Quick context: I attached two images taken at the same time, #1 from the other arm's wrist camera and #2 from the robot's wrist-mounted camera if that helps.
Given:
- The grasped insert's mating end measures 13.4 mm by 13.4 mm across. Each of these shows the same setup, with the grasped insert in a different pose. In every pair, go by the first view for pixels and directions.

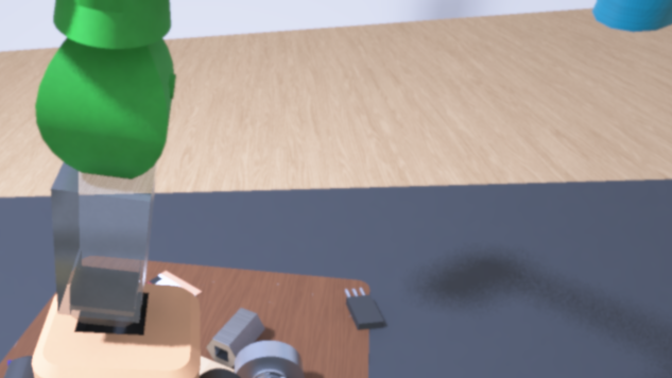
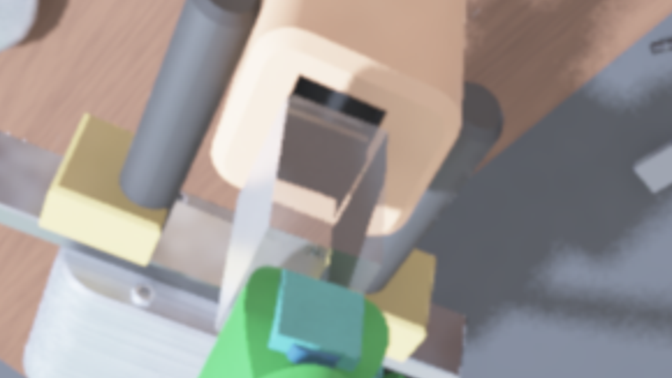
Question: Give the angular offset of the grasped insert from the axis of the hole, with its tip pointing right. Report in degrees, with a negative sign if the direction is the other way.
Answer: -4
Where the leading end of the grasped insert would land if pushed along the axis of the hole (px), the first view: [106, 312]

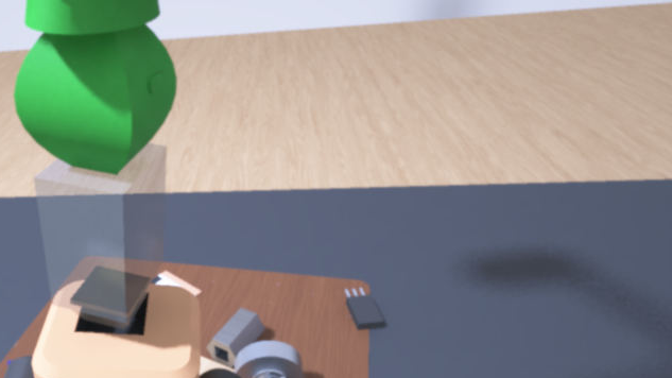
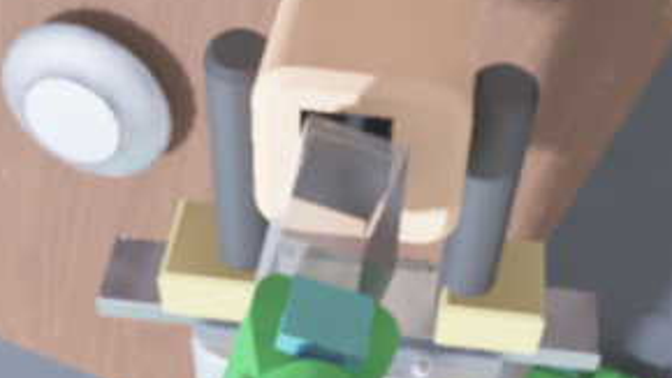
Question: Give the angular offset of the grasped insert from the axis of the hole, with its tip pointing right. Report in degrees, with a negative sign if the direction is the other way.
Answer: 0
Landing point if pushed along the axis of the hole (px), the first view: [112, 311]

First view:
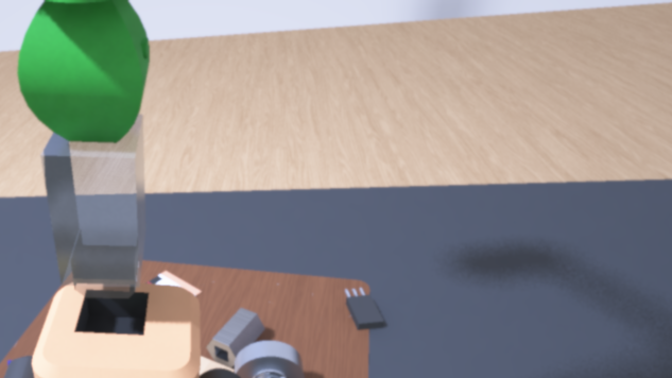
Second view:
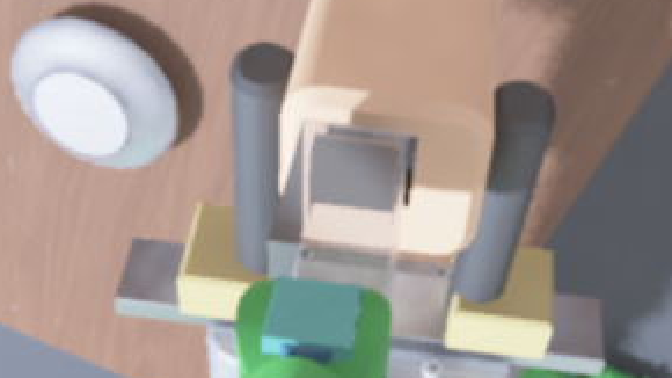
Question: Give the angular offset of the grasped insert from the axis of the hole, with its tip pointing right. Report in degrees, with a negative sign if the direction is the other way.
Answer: 2
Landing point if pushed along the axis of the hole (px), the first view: [110, 295]

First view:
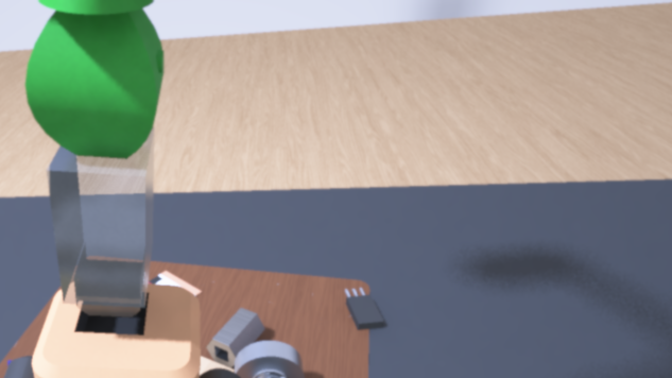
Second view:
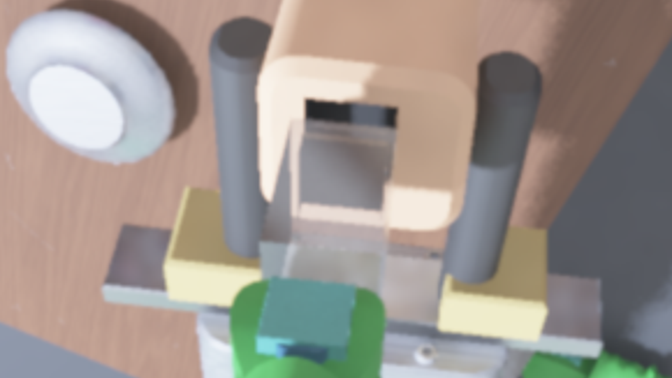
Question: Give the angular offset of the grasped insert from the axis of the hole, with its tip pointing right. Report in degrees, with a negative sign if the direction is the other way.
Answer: 0
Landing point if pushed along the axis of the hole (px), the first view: [113, 311]

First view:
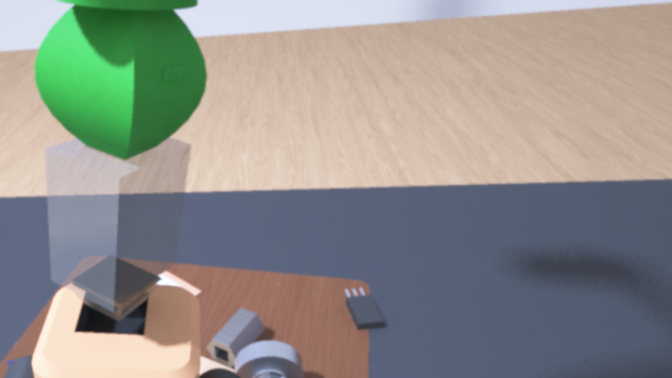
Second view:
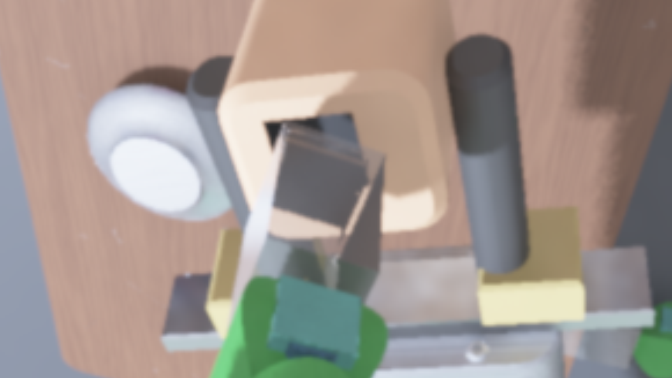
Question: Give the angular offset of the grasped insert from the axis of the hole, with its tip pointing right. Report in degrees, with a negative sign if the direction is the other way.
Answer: -4
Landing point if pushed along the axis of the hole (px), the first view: [115, 310]
